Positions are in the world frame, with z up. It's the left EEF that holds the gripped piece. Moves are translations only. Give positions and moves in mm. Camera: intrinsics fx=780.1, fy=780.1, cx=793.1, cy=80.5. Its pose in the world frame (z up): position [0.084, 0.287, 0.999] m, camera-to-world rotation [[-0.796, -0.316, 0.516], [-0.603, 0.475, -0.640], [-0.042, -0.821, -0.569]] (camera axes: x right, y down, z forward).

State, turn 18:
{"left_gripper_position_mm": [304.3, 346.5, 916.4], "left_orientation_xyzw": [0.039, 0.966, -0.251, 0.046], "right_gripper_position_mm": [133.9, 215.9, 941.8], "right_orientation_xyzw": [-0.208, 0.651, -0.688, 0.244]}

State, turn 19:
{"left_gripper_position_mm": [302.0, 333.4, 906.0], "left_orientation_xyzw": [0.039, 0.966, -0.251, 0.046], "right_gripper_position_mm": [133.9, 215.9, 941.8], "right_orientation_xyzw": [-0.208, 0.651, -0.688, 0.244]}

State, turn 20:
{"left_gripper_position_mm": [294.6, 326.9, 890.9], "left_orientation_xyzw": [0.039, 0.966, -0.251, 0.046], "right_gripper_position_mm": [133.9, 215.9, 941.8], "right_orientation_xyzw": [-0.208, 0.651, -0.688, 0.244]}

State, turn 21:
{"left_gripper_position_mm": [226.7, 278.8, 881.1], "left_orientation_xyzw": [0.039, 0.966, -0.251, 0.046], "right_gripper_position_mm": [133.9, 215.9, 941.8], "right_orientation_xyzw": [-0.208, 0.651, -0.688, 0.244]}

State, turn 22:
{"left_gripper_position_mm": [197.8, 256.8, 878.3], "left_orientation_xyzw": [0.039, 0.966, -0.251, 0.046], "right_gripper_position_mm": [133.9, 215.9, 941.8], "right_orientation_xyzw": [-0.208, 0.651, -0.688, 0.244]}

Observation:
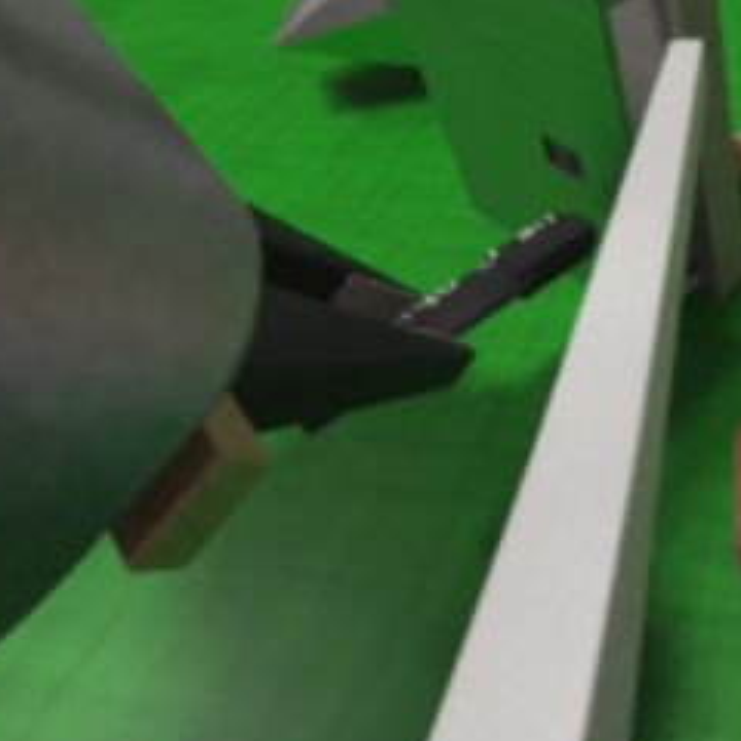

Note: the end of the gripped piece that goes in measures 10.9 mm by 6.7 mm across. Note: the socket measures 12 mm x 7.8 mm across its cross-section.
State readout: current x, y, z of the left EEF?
[197.8, 256.8, 878.3]
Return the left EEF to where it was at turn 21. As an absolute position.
[226.7, 278.8, 881.1]
